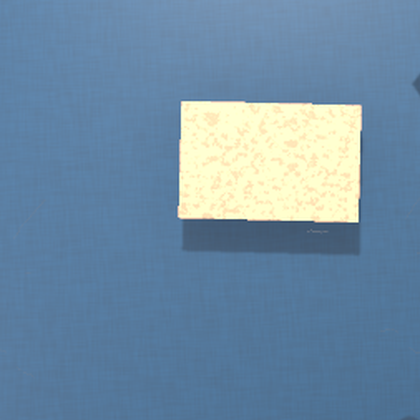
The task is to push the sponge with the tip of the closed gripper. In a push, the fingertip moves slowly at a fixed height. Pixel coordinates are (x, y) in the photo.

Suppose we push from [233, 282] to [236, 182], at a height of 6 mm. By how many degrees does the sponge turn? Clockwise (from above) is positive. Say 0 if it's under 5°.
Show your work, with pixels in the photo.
In the photo, it goes mostly up.
The center of mass is at [270, 160].
The push's line passes left of the center of mass.
Pushing up, left of the center of mass, turns it clockwise.
Answer: 15
